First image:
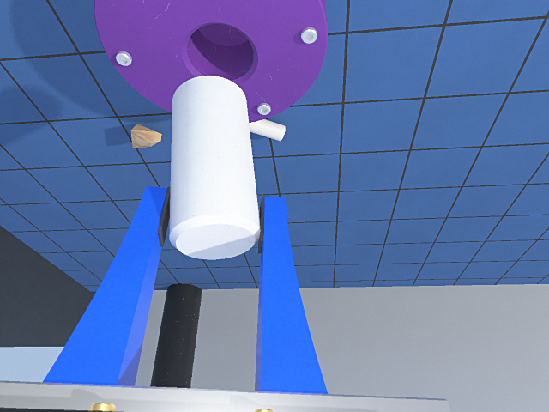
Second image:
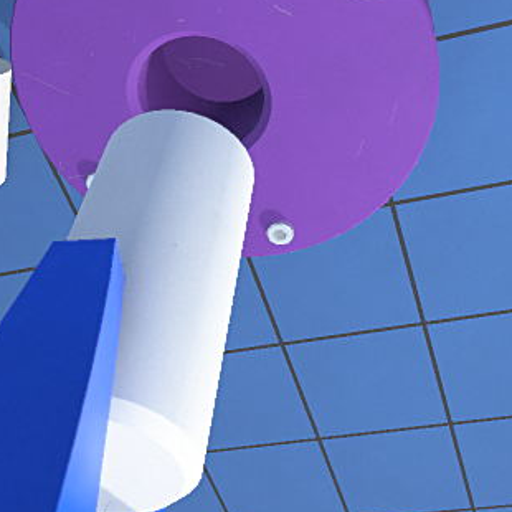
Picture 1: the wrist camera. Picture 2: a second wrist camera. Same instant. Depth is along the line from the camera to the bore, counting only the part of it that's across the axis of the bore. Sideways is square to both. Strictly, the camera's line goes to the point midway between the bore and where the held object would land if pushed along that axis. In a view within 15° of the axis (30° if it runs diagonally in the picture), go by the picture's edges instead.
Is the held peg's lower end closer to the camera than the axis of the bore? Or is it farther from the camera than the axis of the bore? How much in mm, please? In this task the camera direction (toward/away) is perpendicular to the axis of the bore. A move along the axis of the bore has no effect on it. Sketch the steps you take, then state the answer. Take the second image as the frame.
The second image: leading end at (181, 164), bore at (198, 99)
The first image: leading end at (209, 101), bore at (220, 57)
Let g be the gap along the axis, d the offset away from the second image's camera, and s the offset to the right in the second image
s ≈ 1.7 mm
In the second image it looks 12.9 mm out along the axis: 0.49 g + 0.87 d - 0.01 s = 12.9
In the first image it looks -1.5 mm across the axis (right is positive): 0.94 d + 0.34 s = -1.5
Solving: g = 30.3 mm, d = -2.2 mm
Final answer: Closer, 2.2 mm

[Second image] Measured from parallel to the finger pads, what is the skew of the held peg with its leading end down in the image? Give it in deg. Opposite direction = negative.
-8

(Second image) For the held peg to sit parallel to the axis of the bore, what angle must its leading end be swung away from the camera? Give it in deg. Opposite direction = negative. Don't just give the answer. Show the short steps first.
If it were straight, the held peg would be seen about 34° from end-on
It's seen about 42° from end-on
Its back end leans 42 - 34 = 8° farther from the camera, so its leading end points closer to the camera
Final answer: 8

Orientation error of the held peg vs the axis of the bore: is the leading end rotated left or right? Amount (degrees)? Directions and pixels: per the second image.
Left, 3 degrees
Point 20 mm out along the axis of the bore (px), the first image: (215, 88)
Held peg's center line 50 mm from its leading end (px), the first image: (214, 208)
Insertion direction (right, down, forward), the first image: [0.02, -0.85, 0.53]
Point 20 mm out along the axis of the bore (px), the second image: (180, 143)
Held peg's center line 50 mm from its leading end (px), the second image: (115, 386)
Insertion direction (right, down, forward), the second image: [0.10, -0.51, 0.86]
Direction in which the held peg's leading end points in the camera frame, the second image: [0.09, -0.62, 0.78]
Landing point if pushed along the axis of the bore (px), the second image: (208, 94)
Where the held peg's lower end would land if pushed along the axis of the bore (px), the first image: (217, 52)
